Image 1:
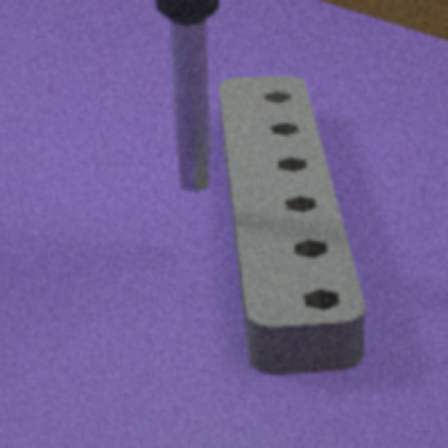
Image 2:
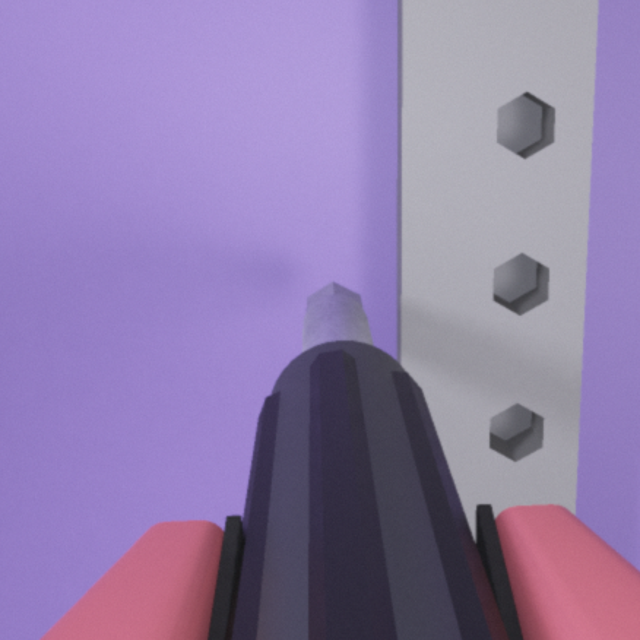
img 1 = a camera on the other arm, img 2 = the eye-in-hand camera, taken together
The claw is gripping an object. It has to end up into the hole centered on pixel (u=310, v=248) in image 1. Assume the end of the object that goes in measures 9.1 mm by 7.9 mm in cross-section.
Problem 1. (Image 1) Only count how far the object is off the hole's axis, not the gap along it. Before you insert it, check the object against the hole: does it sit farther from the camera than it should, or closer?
Farther

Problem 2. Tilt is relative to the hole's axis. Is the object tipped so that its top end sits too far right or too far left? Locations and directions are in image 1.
right

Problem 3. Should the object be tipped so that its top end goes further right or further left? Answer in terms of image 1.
left

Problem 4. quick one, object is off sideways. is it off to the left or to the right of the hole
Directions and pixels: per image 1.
to the left

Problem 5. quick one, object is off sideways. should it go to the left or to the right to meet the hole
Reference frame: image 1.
to the right

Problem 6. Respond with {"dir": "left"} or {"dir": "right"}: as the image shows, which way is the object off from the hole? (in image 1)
{"dir": "left"}
